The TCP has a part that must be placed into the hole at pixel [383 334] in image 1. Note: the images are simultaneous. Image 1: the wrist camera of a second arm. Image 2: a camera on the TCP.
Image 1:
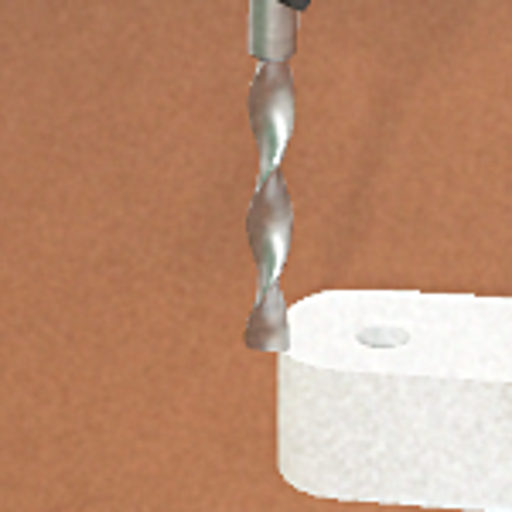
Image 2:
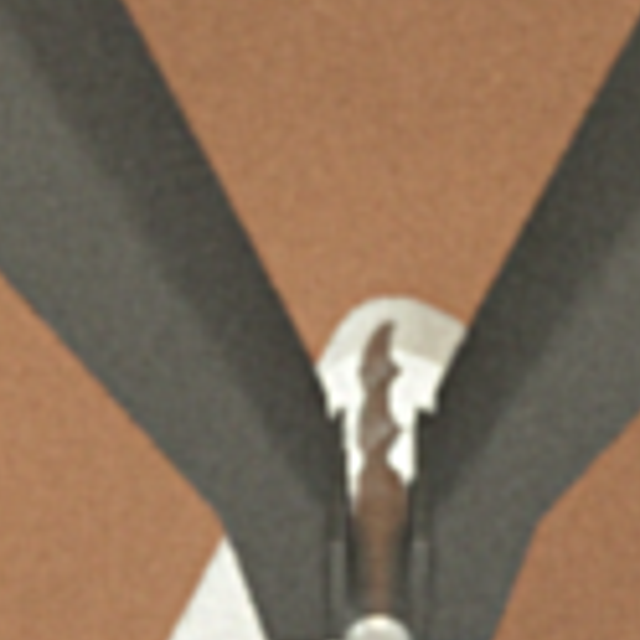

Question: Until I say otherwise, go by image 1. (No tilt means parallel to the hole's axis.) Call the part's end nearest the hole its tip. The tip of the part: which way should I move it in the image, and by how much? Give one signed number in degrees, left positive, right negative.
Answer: -2°
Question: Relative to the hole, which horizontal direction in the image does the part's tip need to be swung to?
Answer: Right
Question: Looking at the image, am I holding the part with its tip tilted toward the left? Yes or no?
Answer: Yes
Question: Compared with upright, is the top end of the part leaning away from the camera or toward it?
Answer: away
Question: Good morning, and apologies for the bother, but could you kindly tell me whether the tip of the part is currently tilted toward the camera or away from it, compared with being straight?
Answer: Toward
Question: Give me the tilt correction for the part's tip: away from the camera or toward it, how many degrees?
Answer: Away from the camera, 6°
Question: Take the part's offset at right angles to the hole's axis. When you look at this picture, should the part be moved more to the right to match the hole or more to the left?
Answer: right
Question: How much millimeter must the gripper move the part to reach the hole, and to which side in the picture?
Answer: 12.9 mm to the right
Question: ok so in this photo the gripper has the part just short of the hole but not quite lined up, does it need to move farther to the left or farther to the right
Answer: farther to the right
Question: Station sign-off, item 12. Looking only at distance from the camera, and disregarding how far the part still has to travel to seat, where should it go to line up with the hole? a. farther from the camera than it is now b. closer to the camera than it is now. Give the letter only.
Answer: a
